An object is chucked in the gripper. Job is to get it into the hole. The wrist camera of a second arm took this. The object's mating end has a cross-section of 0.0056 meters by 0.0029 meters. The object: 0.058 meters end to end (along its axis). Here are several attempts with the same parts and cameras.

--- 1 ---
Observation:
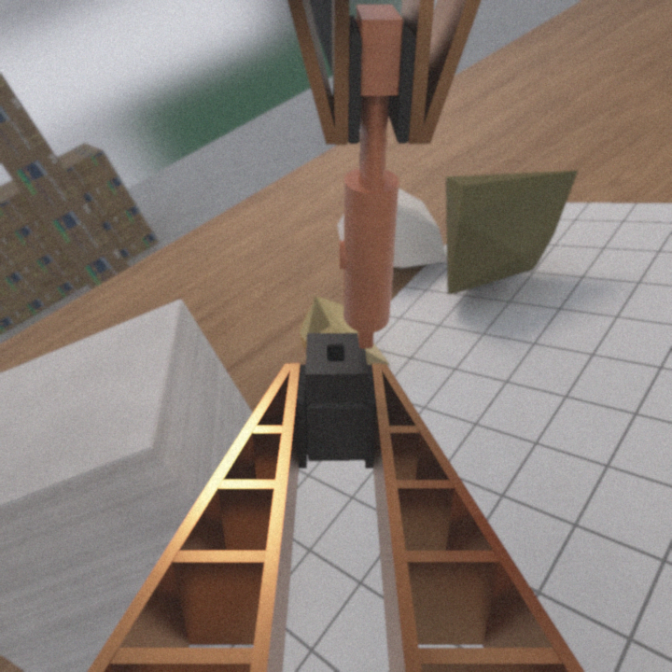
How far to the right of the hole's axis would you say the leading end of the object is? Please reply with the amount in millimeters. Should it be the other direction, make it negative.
5.9

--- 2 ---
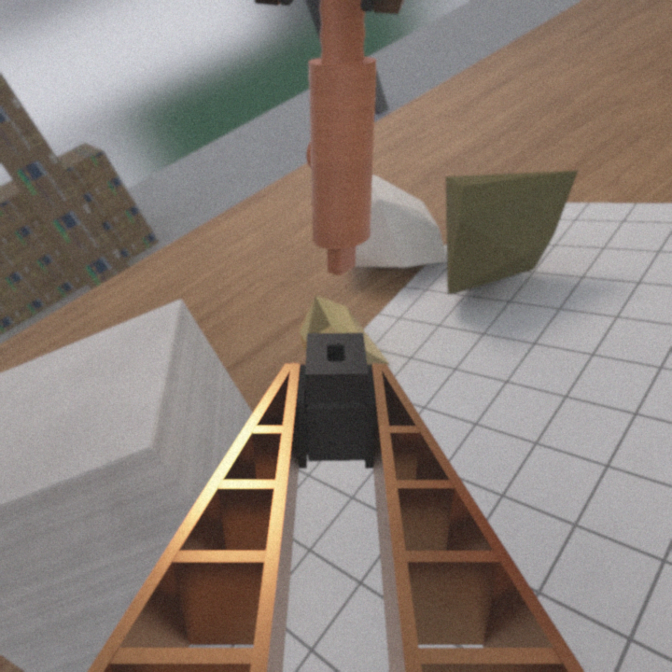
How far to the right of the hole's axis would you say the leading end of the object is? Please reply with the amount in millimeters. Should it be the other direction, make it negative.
1.0

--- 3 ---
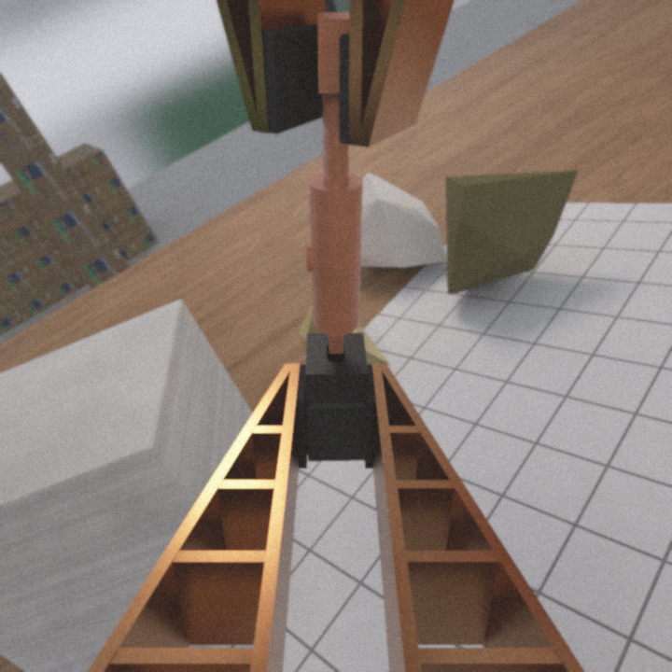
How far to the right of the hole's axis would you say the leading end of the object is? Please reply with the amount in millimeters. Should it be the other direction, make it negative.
0.0

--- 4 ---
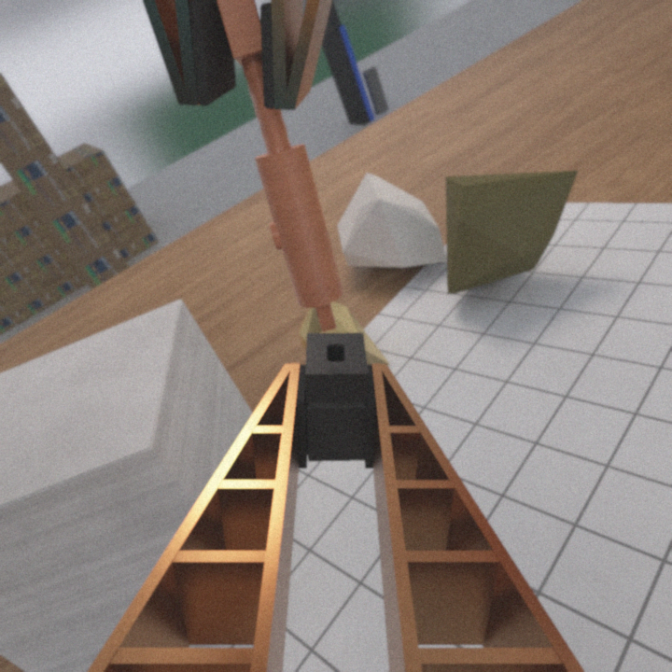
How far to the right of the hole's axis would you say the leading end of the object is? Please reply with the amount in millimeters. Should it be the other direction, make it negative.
-1.4

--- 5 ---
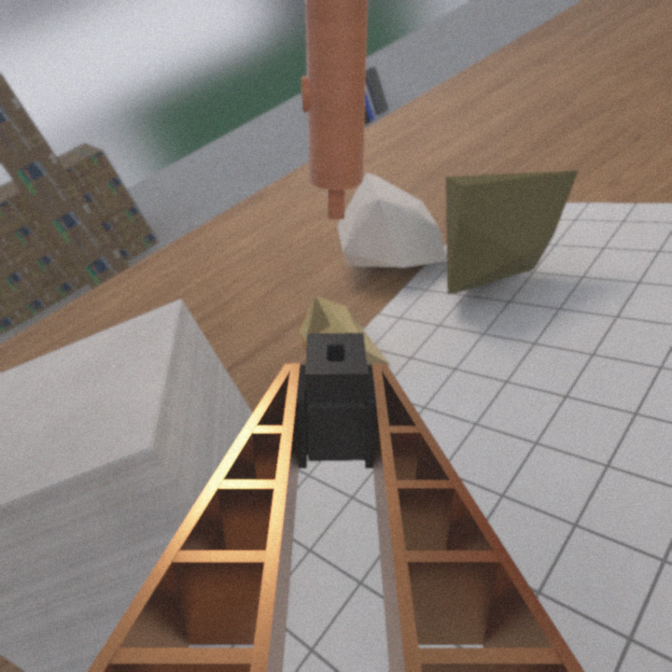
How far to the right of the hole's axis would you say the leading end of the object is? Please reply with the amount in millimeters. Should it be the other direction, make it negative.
0.0
